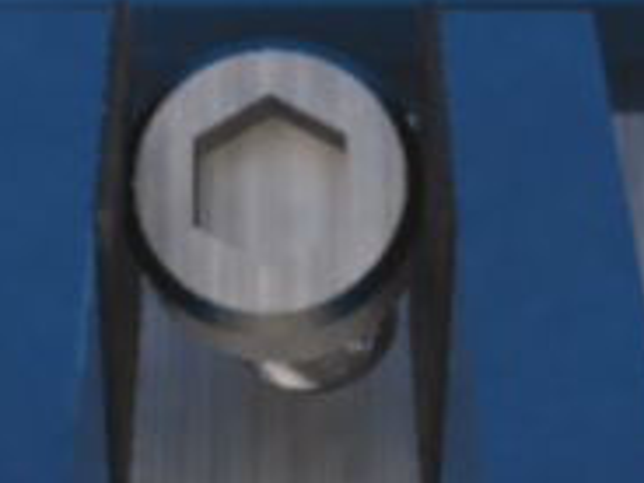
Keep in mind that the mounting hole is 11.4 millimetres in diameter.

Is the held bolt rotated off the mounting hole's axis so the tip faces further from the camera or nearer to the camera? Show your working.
If it were straight, the held bolt would be seen about 19° from end-on
It's seen about 12° from end-on
Its tail end leans 19 - 12 = 7° nearer to the camera, so its tip points further from the camera
Answer: further

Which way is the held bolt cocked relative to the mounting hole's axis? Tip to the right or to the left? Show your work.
Tip at [303, 313]
30 mm back along its center line: [274, 199]
If it were straight, that would be at [300, 127]
The difference has a component of 26.5 px to the left
At about 19.29 px/mm, that's 26.5 / 19.29 = 1.4 mm
Its tail end leans asin(1.4 / 30) = 3° that way, so its tip points to the right
Answer: right

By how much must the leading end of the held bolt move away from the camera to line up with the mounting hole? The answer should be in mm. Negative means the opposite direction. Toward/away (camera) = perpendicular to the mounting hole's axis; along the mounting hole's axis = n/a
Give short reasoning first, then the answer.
Tip at [303, 313], mounting hole at [311, 307]
Gap along the axis ≈ 1.6 mm
Pushed straight in, it lands at [304, 322]
Its miss has a component of 14.1 px nearer to the camera
Scale that way ≈ 14.83 px/mm
Offset = 14.1 / 14.83 = 1.0 mm
Answer: 1.0

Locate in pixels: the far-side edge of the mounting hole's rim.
[310, 225]

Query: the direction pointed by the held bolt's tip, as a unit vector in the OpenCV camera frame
[0.06, 0.33, 0.94]
